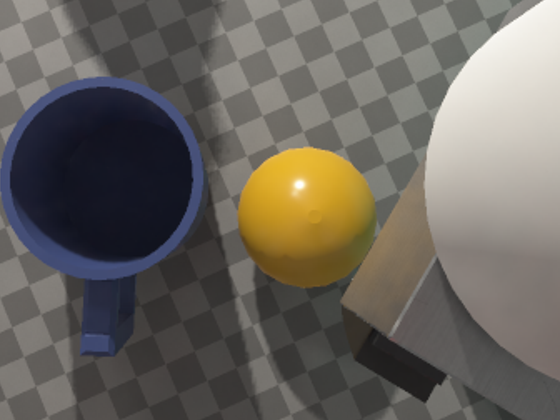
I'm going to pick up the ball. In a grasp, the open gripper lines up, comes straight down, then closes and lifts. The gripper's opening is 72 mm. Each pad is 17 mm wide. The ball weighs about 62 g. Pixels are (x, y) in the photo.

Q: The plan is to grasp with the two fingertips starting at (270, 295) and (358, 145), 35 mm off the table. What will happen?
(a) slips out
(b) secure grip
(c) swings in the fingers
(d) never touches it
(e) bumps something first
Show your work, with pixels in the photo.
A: Way in: clear.
The fingers overlap it by 23 mm from their tips.
Width at the pads: 55 mm
Once gripped, the pads press on it about 10° from head-on.
Weight: about 62 g
Center of mass: (306, 217), 3 mm horizontally from the middle of where it's gripped
The pads can hold that.
Answer: b
